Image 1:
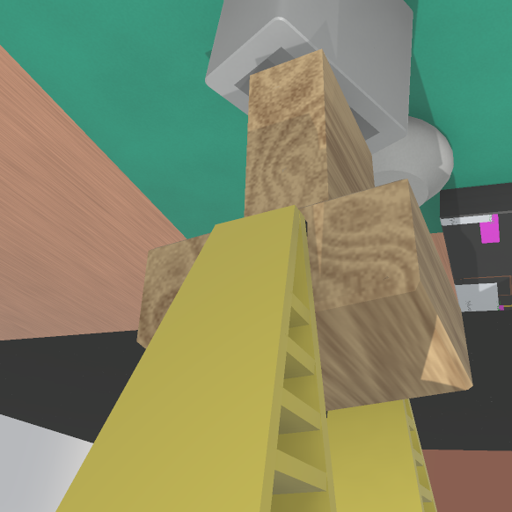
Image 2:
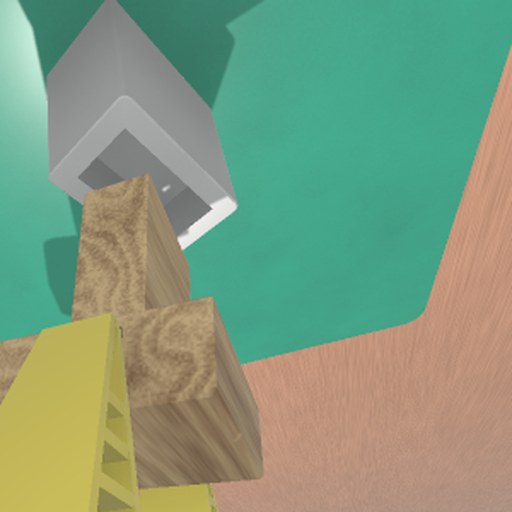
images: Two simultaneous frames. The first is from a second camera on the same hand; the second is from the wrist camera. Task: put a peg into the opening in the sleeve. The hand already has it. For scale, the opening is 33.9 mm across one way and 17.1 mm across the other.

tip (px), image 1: (316, 118)
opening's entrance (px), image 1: (309, 109)
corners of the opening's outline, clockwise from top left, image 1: (233, 85), (281, 46), (379, 132), (331, 159)
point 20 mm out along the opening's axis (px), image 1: (300, 175)
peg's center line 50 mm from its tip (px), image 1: (322, 309)
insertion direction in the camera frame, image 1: [0.10, -0.91, 0.40]
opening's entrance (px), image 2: (148, 194)
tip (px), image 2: (141, 233)
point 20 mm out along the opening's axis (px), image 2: (157, 249)
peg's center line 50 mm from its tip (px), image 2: (135, 403)
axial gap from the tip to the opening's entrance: 8.0 mm
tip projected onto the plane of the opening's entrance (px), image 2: (138, 212)
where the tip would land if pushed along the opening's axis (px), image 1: (319, 92)
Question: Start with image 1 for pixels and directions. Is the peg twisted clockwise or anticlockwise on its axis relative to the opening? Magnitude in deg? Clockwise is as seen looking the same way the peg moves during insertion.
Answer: clockwise, 22°
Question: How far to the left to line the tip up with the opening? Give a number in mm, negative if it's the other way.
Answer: 1.8
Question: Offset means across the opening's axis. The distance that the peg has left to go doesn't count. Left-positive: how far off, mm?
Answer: -1.8 mm
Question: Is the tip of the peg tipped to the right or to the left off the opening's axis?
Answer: left
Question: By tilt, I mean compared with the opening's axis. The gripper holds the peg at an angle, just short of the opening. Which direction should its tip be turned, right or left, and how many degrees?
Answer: Right, 7 degrees
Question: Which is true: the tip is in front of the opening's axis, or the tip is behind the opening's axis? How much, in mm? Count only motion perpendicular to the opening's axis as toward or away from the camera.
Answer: in front, 6.0 mm
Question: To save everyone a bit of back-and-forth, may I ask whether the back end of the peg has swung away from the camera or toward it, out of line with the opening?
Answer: Toward
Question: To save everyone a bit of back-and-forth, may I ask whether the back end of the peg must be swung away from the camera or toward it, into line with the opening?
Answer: Away
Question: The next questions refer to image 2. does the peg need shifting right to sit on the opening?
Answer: yes
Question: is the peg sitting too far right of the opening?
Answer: no
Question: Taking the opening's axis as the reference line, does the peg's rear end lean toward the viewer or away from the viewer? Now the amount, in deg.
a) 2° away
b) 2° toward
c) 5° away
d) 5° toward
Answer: a
